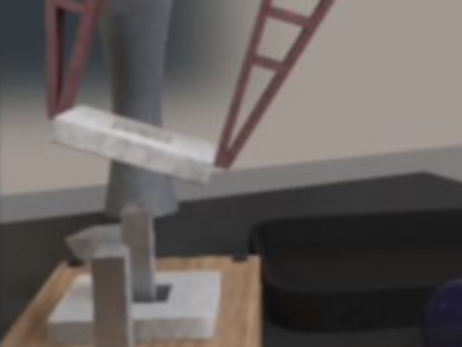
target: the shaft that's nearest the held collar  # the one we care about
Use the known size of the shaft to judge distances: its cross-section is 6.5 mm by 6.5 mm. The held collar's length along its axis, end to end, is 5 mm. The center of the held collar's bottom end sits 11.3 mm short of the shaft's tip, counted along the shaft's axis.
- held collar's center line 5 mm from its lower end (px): [142, 133]
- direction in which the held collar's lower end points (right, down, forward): [-0.29, 0.96, 0.06]
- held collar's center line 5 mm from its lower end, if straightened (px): [135, 132]
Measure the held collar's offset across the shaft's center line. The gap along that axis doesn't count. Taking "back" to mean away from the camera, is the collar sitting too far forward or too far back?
too far back
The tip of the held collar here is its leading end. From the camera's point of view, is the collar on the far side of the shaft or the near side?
The far side
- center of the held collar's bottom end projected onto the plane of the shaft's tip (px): [138, 200]
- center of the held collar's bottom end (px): [136, 153]
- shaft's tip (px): [136, 204]
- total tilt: 18°
